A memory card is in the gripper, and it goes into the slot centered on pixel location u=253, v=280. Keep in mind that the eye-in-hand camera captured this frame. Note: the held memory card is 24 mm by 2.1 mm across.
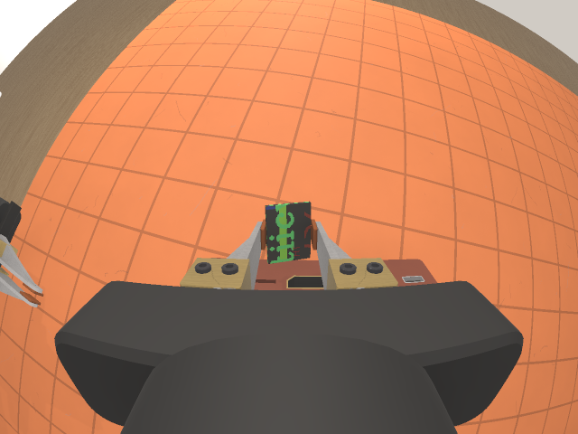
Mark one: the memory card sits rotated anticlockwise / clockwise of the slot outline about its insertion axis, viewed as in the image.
anticlockwise
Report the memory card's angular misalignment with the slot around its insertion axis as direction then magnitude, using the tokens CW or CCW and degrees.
CCW 16.9
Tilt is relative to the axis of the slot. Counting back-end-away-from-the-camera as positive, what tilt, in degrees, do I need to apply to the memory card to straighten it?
-6.8 degrees
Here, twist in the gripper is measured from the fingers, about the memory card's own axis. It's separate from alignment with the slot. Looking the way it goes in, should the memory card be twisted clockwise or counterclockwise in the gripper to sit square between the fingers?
It should be twisted clockwise in the gripper.
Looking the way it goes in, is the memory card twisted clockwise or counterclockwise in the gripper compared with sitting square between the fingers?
It's twisted counterclockwise in the gripper.
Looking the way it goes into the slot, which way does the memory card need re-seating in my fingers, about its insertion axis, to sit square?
Clockwise
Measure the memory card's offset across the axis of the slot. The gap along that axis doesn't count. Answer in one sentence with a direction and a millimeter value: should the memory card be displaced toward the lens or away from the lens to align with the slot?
It should be displaced 4.8 mm toward the lens.
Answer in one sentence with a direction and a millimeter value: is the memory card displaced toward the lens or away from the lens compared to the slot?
It is displaced 4.8 mm away from the lens.
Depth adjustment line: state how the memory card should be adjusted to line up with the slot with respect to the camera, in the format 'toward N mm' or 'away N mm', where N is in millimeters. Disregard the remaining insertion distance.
toward 4.8 mm
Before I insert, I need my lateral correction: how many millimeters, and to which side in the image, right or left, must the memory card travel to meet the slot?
19.9 mm, left
